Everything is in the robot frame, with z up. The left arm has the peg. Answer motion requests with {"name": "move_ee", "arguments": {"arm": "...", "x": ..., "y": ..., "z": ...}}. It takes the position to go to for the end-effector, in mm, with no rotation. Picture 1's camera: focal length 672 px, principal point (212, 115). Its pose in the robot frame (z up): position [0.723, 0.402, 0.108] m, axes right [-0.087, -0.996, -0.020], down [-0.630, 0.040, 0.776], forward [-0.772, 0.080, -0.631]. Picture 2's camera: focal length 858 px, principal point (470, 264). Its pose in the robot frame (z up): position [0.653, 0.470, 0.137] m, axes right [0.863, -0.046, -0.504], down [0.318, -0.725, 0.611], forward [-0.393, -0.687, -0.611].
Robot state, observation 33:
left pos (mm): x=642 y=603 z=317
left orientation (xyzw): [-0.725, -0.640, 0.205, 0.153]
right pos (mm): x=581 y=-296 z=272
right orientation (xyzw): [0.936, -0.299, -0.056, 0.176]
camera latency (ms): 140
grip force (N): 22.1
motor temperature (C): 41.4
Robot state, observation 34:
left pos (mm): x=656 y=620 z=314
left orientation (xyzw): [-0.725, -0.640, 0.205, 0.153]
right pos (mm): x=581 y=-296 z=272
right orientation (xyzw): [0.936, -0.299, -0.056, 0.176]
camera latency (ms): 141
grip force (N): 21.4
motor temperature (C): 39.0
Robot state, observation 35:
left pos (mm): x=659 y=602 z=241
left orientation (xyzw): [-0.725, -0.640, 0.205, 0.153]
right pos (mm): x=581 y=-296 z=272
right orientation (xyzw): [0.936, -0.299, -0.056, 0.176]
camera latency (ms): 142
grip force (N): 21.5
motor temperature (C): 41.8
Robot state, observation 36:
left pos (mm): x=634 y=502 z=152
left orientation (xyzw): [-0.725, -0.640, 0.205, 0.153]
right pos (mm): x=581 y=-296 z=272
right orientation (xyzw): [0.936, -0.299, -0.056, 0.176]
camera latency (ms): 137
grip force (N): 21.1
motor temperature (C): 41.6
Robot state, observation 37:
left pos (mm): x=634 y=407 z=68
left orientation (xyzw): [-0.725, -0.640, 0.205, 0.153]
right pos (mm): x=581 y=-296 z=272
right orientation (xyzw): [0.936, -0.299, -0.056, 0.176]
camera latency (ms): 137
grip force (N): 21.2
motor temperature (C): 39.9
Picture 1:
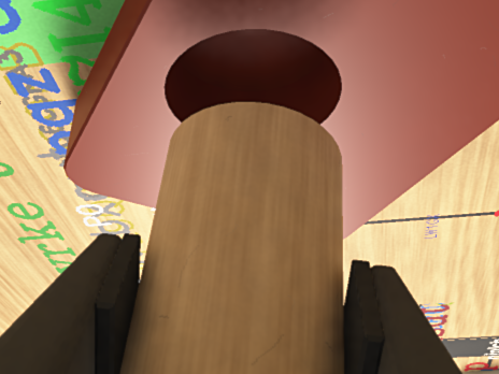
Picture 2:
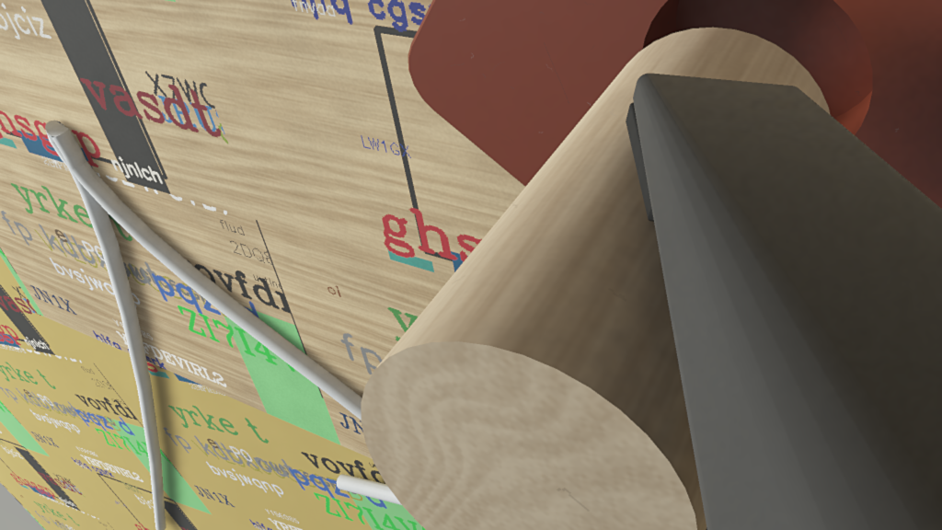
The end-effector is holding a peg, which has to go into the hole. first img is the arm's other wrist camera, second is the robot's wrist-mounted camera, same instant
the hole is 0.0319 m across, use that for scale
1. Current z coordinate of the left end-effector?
68

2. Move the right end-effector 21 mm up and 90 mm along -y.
{"name": "move_ee", "arguments": {"arm": "right", "x": 581, "y": -386, "z": 293}}

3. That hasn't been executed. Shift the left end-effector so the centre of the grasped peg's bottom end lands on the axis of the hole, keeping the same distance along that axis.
{"name": "move_ee", "arguments": {"arm": "left", "x": 634, "y": 407, "z": 68}}

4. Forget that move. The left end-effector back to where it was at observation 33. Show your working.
Now at x=634 y=407 z=68
Move by x=8 y=196 z=249
x: 634 + 8 = 642
y: 407 + 196 = 603
z: 68 + 249 = 317
So: {"name": "move_ee", "arguments": {"arm": "left", "x": 642, "y": 603, "z": 317}}
